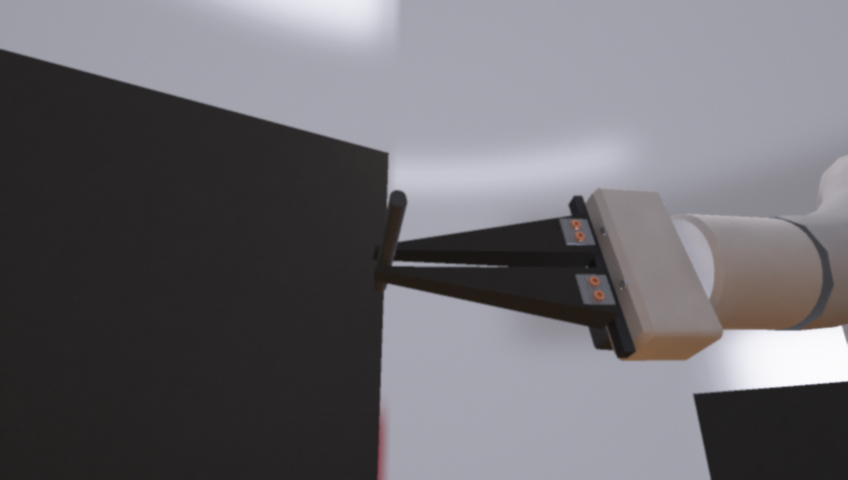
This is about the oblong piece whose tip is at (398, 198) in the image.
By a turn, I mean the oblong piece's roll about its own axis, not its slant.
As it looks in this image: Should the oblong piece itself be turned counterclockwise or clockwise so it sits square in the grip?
Clockwise
